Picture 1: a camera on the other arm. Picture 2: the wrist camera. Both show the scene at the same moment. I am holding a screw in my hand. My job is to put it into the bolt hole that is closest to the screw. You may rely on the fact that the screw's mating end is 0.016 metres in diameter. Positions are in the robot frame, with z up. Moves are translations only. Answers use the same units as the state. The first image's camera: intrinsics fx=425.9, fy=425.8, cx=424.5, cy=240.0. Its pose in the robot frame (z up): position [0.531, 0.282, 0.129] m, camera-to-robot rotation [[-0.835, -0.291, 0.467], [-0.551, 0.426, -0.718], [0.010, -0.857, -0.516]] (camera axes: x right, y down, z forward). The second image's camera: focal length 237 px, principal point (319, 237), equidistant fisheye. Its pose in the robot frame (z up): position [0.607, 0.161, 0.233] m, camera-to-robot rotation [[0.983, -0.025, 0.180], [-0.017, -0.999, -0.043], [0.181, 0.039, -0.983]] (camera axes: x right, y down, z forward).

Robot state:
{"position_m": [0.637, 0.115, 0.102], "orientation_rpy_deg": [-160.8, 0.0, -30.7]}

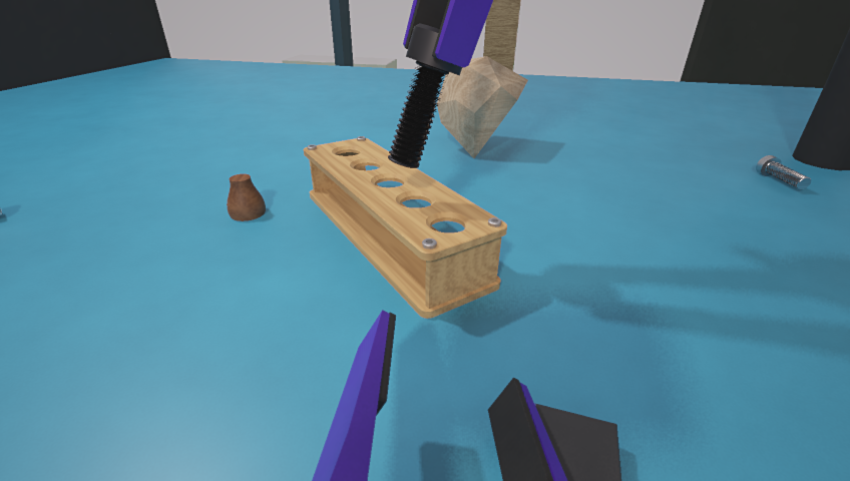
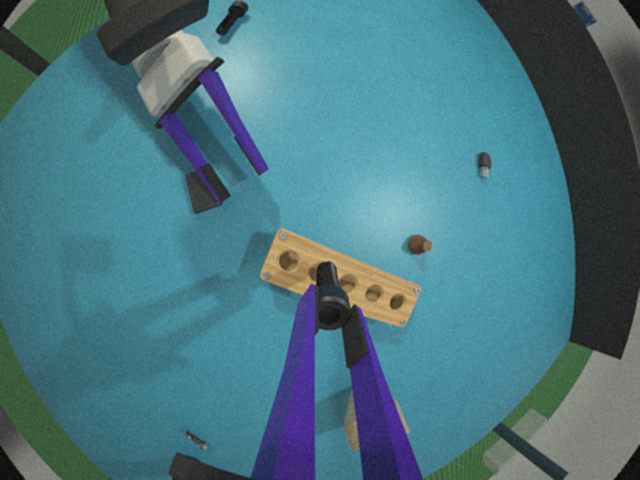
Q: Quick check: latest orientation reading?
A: [-160.8, 0.0, -30.7]
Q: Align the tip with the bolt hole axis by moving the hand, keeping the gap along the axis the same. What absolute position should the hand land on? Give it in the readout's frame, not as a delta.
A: [0.635, 0.108, 0.102]
